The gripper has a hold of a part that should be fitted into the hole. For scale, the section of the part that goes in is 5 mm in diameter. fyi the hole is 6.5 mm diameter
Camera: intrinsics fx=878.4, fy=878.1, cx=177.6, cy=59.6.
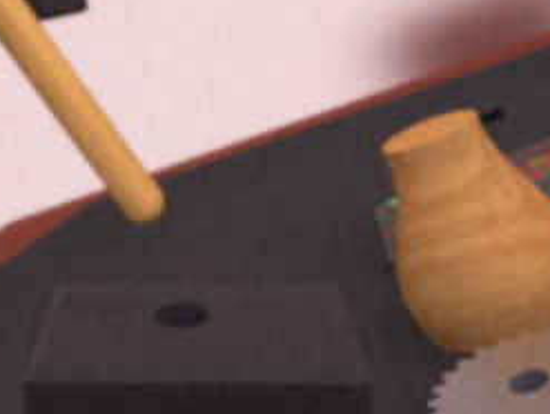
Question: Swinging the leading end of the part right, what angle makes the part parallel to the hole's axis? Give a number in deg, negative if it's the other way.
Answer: -34

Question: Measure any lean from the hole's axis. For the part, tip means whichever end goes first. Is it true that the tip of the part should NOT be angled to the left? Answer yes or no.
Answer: no

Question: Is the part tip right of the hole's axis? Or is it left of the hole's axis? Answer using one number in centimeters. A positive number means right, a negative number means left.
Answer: -0.3

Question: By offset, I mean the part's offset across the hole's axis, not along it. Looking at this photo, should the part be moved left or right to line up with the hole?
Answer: It should be moved right.

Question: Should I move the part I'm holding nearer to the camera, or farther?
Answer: I should move it nearer.

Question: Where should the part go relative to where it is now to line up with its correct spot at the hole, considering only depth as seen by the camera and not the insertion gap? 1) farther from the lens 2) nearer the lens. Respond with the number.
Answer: 2
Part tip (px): (155,219)
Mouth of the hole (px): (181,315)
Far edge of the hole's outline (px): (181,302)
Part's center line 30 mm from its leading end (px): (5,11)
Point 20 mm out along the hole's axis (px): (180,150)
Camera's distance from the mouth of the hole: 10.8 cm
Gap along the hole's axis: 1.1 cm
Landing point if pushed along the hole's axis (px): (156,304)
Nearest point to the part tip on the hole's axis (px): (181,227)
